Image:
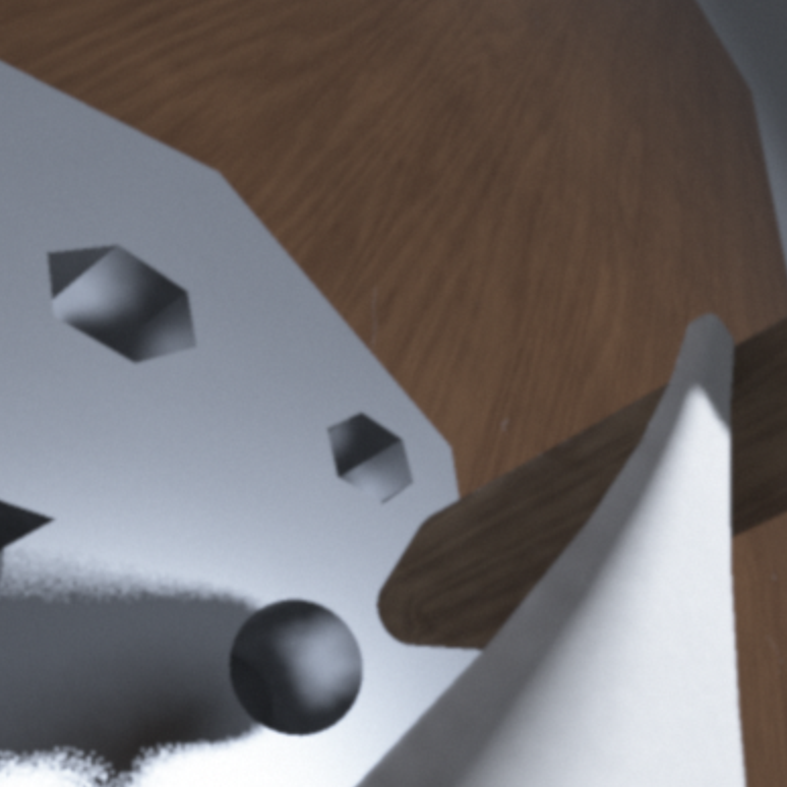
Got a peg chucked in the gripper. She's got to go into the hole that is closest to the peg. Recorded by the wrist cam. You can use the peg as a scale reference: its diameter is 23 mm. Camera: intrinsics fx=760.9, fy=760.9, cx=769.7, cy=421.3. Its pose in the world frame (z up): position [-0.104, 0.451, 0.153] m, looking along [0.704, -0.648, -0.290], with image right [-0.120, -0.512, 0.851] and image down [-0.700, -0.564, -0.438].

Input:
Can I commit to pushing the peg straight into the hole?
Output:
Yes. It's lined up and straight, so slide it straight in.
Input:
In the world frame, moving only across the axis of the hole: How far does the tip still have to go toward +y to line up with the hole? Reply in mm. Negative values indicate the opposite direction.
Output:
0.1
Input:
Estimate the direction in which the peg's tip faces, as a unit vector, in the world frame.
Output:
[0.00, 0.00, -1.00]
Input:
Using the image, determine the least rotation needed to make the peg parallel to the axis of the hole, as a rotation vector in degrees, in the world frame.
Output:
[0, 0, 0]
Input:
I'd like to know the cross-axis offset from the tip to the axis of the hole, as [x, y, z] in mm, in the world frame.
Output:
[0.0, 0.1, 0.0]
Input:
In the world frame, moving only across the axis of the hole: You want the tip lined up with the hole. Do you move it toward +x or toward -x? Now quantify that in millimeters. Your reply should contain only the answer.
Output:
0.0 mm
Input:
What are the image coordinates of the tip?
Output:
(408, 610)
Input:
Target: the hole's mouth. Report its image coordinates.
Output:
(301, 665)
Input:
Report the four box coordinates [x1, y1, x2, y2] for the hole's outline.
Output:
[229, 599, 363, 736]
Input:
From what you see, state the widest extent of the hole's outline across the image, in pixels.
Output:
139
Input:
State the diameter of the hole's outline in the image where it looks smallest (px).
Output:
132
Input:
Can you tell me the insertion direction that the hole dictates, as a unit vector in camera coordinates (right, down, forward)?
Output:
[-0.85, 0.44, 0.29]
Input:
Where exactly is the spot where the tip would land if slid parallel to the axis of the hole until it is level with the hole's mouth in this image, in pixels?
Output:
(301, 665)
